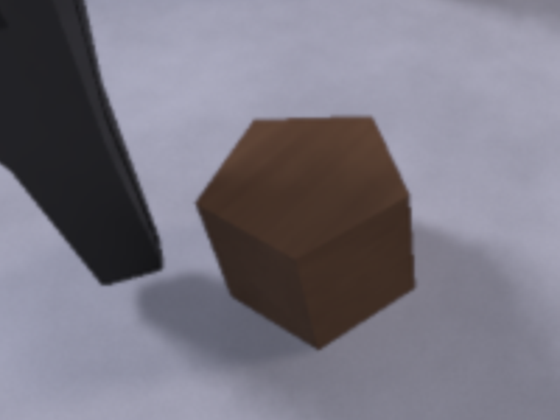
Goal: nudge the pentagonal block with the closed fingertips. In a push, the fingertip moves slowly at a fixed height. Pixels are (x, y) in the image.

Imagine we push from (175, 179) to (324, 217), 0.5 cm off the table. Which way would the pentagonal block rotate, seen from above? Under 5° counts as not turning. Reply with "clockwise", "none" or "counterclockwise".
clockwise

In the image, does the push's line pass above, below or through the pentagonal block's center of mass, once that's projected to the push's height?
Above it

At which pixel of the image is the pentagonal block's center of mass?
(316, 225)
